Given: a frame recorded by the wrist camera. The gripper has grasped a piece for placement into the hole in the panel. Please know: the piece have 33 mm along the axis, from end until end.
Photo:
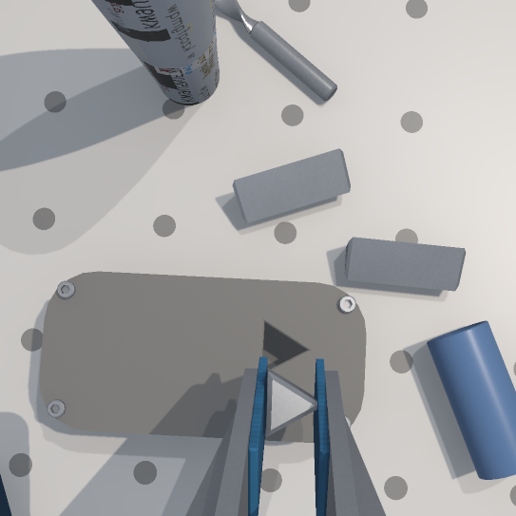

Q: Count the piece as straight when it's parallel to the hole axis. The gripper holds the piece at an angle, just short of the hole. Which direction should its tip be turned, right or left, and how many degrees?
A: Right, 2 degrees
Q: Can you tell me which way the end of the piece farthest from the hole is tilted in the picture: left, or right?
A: Right
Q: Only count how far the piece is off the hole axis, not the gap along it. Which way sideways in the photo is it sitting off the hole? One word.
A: right
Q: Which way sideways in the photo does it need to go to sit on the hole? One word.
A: left
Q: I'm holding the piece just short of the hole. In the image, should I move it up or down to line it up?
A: up
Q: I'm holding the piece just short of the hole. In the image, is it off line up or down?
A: down
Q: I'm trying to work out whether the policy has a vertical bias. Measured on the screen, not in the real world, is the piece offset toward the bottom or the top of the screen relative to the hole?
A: Bottom
